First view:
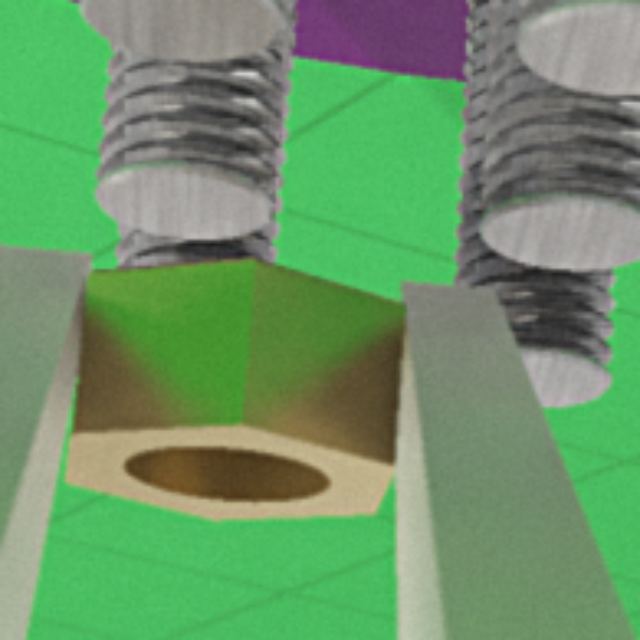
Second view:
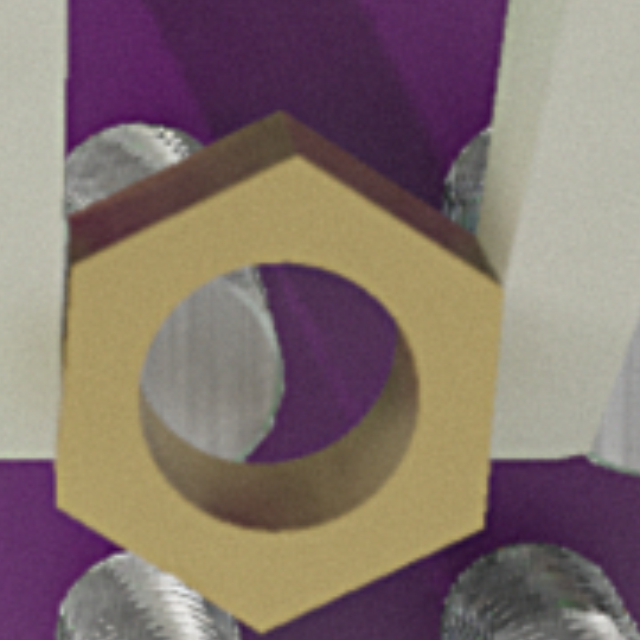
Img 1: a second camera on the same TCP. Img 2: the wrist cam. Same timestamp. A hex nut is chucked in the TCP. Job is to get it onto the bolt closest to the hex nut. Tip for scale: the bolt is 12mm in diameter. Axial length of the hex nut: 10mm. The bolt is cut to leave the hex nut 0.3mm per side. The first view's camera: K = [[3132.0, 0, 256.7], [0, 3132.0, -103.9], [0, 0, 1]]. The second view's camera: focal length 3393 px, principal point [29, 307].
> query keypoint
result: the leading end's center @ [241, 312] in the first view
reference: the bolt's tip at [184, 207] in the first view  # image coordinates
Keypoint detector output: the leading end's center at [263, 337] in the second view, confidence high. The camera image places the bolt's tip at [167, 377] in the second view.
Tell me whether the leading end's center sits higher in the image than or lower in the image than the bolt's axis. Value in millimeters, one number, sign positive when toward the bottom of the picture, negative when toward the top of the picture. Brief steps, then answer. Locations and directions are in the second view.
Leading end at [263, 337], bolt at [167, 377]
Gap along the axis ≈ 8.2 mm
Pushed straight on, it lands at [252, 300]
Its miss has a component of 76.5 px toward the top of the picture
Scale that way ≈ 19.5 px/mm
Offset = 76.5 / 19.5 = 3.9 mm
Answer: -3.9
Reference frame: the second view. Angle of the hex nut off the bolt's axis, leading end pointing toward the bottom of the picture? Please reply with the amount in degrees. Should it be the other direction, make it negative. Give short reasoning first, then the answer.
Leading end at [263, 337]
10 mm back along its center line: [278, 397]
If it were straight, that would be at [278, 387]
The difference has a component of 9.9 px toward the bottom of the picture
At about 21.76 px/mm, that's 9.9 / 21.76 = 0.5 mm
Its rear end leans asin(0.5 / 10) = 3° that way, so its leading end points toward the top of the picture
Answer: -3
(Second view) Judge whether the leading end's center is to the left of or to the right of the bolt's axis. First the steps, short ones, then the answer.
Leading end at [263, 337], bolt at [167, 377]
Gap along the axis ≈ 8.2 mm
Pushed straight on, it lands at [252, 300]
Its miss has a component of 84.3 px right
Scale that way ≈ 20.01 px/mm
Offset = 84.3 / 20.01 = 4.2 mm
Answer: Right
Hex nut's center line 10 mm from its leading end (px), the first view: [227, 471]
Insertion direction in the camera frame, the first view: [0.08, -0.88, 0.47]
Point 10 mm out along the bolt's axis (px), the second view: [175, 426]
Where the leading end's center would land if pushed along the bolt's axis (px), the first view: [252, 189]
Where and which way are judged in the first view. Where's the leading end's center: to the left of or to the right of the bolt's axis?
Right
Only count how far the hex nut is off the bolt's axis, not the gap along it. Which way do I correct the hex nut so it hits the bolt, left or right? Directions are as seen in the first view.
left
